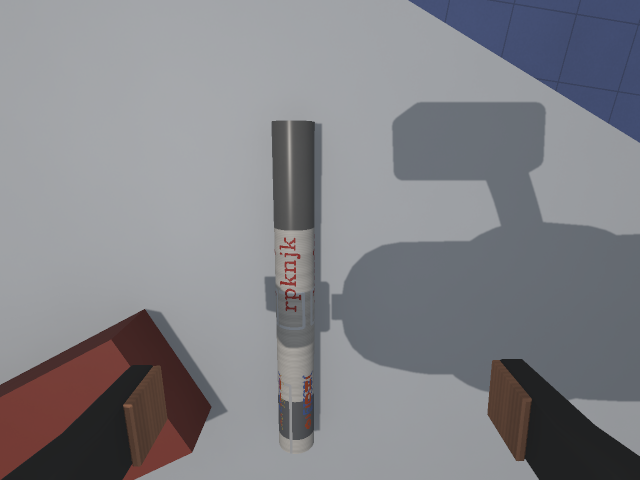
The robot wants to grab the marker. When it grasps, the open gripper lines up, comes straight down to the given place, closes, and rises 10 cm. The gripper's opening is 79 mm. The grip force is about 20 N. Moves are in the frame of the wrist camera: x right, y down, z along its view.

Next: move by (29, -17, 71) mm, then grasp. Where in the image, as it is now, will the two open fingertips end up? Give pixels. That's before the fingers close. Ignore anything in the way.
(300, 288) and (486, 284)

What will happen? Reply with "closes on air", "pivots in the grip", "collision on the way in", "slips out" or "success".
collision on the way in

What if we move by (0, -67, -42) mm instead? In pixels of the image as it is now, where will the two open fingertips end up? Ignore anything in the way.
(42, 25) and (623, 11)

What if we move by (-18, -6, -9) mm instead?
(69, 381) and (424, 375)

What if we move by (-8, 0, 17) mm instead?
(159, 369) and (433, 364)

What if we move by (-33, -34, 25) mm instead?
(88, 251) and (344, 246)

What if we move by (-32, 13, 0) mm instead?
(34, 447) and (357, 442)
